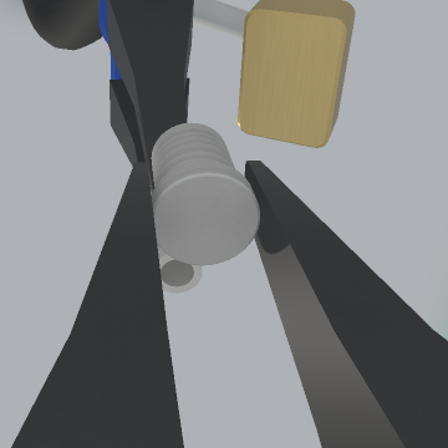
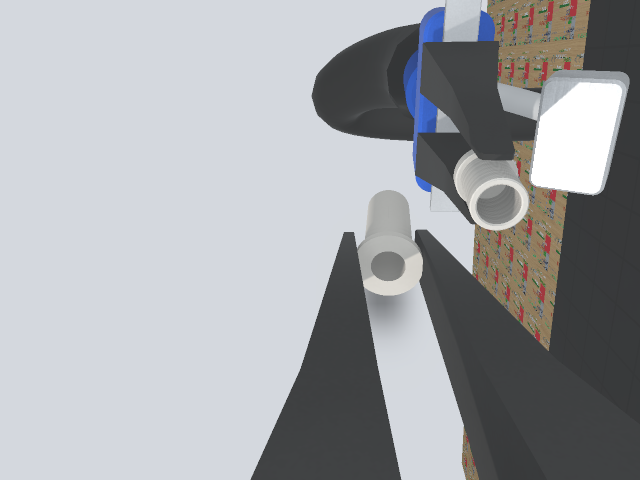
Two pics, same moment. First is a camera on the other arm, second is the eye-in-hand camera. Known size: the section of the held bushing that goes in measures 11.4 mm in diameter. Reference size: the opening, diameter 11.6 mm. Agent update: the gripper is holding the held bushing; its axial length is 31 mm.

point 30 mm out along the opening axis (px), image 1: (175, 102)
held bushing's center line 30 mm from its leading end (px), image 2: (388, 263)
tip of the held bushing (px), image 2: (388, 209)
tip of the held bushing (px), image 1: (177, 273)
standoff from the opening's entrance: 0.2 mm
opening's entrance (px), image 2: (499, 205)
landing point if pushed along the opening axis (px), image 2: (388, 208)
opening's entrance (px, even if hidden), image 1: (189, 156)
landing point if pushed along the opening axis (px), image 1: (177, 273)
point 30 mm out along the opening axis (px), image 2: (527, 261)

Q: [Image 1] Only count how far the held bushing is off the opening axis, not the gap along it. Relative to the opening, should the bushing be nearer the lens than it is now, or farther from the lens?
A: Nearer

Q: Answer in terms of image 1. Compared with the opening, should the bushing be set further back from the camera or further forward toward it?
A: Further forward
